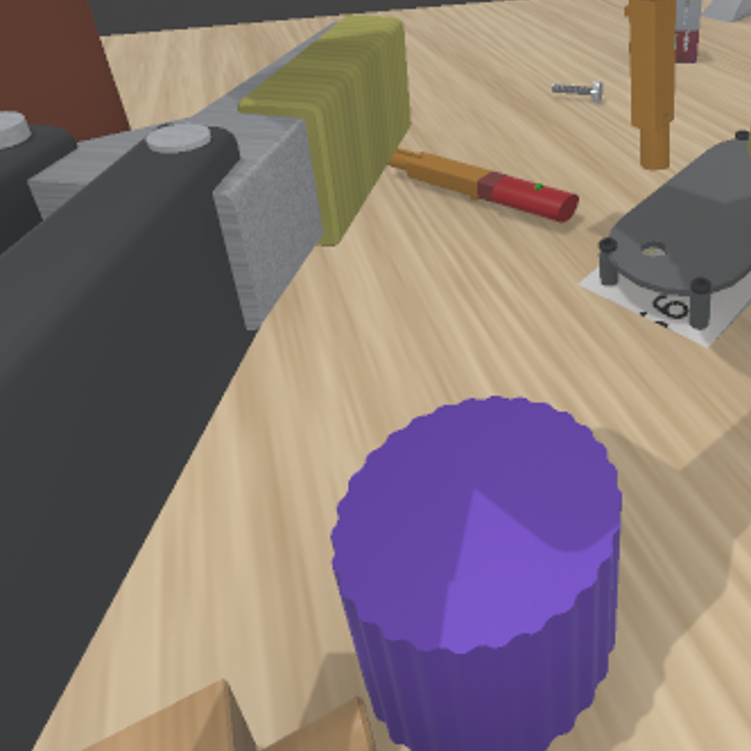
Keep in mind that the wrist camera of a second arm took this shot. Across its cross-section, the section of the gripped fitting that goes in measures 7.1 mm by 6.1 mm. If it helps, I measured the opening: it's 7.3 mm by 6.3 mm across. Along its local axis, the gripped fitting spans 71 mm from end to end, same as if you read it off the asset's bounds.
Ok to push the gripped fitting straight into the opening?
Yes. It's lined up and straight, so guide it straight in.
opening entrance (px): (653, 247)
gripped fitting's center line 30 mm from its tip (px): (652, 41)
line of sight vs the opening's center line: 53 degrees
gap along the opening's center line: 24.6 mm
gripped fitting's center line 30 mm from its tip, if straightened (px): (652, 41)
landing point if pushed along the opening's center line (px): (653, 247)
